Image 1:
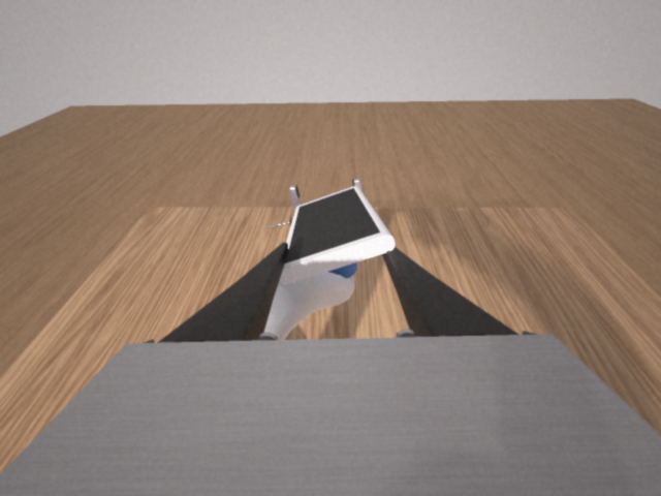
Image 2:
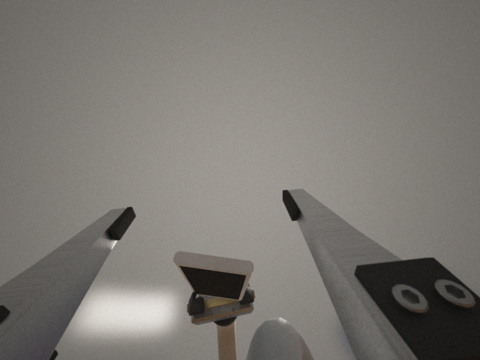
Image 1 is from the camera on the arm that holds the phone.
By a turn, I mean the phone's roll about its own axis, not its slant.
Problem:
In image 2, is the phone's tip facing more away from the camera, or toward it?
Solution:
toward
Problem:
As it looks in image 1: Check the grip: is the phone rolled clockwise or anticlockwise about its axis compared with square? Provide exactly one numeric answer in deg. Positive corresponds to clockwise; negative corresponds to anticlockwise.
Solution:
-17.1
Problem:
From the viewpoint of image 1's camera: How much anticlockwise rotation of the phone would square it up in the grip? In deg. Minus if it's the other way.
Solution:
-17.1
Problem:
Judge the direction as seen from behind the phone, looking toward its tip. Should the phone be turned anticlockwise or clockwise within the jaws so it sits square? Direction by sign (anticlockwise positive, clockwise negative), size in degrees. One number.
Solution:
-17.1
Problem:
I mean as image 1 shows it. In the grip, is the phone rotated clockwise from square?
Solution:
no
